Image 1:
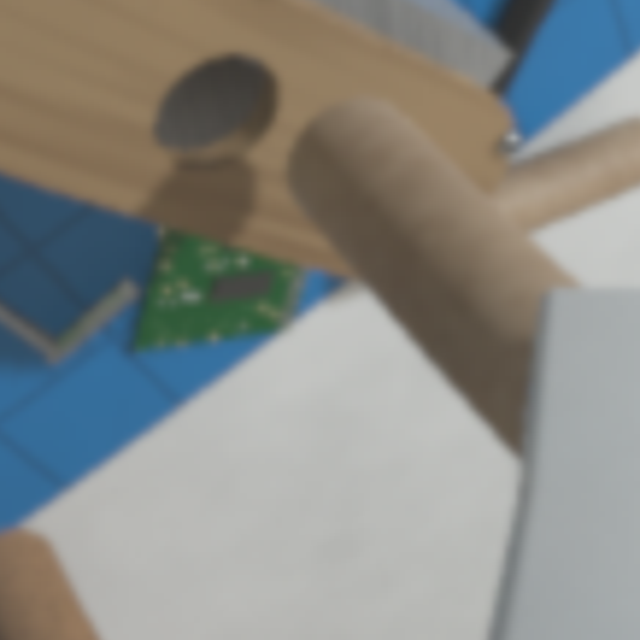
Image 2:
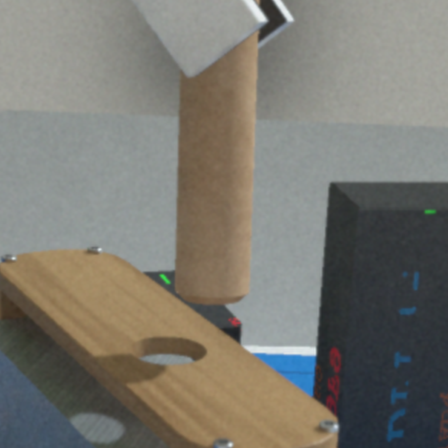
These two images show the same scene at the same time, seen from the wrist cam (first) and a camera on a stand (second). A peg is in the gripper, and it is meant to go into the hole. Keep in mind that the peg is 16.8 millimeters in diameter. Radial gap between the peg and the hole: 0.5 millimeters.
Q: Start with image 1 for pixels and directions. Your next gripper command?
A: Tilt the peg's back end 8.7° away from the viewer, pivoting on its tip. Move the peg 8.8 mm to the left and 4.4 mm toward the viewer. Then push it straight in.
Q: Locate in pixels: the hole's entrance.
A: (218, 114)
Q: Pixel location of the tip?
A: (342, 151)
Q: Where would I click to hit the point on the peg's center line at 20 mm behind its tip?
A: (422, 238)
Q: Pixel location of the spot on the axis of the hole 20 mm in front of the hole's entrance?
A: (295, 209)
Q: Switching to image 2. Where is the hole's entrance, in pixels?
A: (168, 350)
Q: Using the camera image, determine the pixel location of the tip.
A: (211, 299)
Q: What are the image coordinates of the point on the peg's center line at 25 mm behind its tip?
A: (215, 188)
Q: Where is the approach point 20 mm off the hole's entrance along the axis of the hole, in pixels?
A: (172, 267)
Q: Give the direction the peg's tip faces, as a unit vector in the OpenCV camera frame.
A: [-0.04, 0.98, 0.19]
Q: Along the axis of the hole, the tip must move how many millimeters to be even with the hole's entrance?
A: 14.1 mm
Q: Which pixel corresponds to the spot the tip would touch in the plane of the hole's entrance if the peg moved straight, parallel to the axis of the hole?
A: (208, 357)
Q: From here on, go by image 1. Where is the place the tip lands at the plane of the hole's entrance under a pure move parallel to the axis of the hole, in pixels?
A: (286, 88)
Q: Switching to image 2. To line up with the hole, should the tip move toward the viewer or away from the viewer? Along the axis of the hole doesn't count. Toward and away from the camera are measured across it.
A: away
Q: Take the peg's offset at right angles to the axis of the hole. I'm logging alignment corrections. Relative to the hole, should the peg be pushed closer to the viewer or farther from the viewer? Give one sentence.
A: It should be pushed farther from the viewer.
